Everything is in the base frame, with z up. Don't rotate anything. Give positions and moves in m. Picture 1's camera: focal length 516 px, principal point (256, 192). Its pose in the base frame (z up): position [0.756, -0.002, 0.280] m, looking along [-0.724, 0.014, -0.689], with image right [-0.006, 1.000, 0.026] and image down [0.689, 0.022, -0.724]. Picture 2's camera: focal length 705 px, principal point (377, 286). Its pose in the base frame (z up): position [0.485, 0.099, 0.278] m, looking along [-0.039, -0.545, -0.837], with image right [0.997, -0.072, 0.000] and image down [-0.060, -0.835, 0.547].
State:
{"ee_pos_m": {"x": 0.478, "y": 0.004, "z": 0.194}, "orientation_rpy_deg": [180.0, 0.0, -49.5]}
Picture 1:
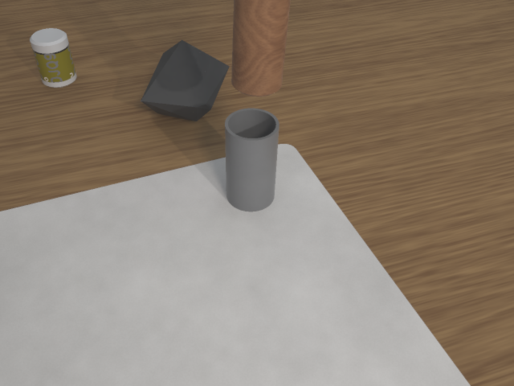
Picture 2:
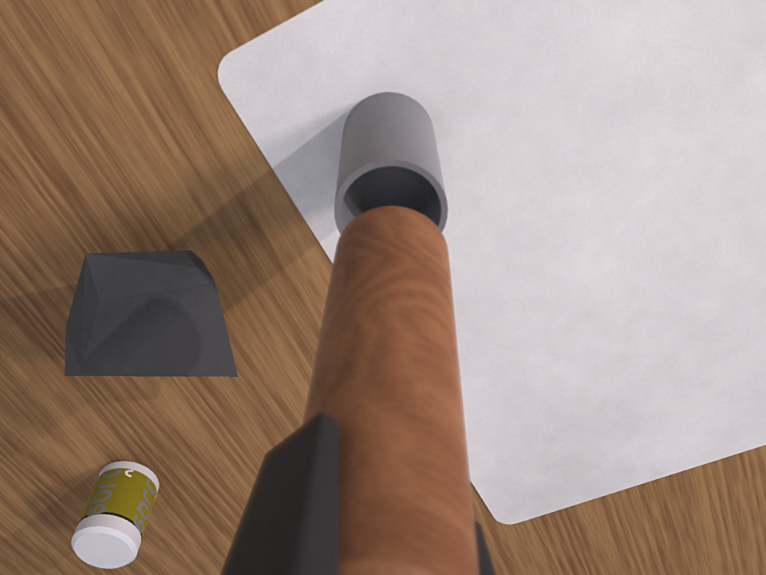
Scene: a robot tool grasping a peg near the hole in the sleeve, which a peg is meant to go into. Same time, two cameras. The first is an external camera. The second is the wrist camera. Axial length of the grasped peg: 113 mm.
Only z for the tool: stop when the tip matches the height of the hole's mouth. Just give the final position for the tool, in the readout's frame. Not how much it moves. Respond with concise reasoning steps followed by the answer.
Now at {"x": 0.478, "y": 0.004, "z": 0.194}
Move by {"x": 0.000, "y": 0.000, "z": -0.029}
x: 0.478 + 0.000 = 0.478
y: 0.004 + 0.000 = 0.004
z: 0.194 - 0.029 = 0.165
So: {"x": 0.478, "y": 0.004, "z": 0.165}
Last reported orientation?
[180.0, 0.0, -49.5]
